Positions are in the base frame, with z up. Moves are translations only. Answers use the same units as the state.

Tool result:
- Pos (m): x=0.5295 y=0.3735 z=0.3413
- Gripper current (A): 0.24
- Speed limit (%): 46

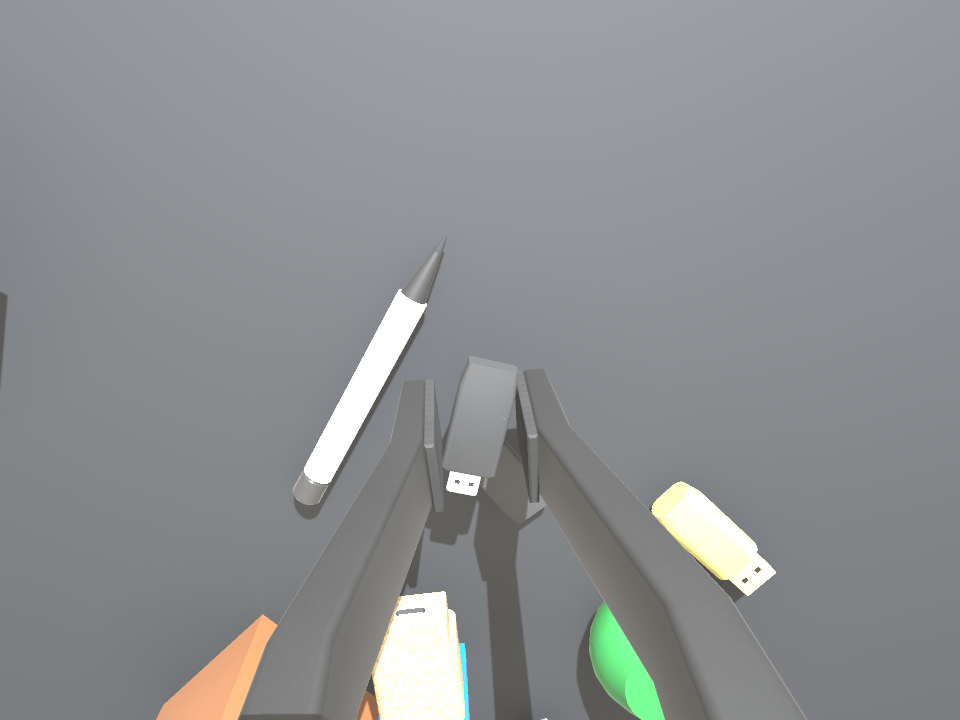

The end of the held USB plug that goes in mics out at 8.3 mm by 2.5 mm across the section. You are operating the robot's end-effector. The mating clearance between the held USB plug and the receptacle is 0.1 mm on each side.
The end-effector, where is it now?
x=0.5295 y=0.3735 z=0.3413
